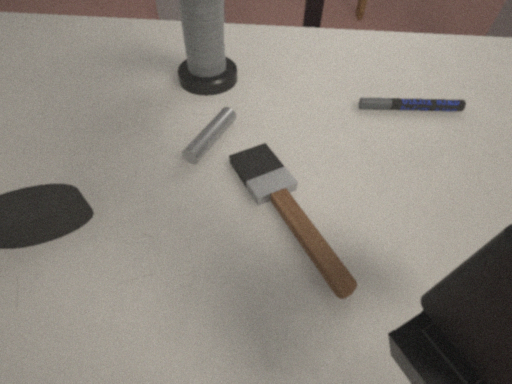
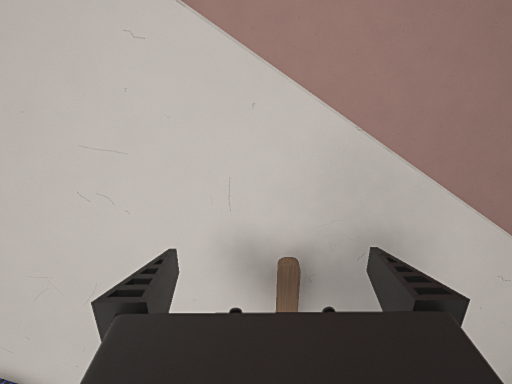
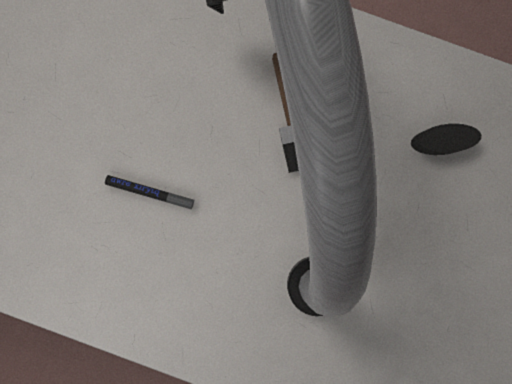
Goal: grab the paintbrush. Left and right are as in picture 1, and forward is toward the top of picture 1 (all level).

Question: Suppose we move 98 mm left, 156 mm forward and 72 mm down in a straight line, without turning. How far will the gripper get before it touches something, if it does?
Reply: All the way
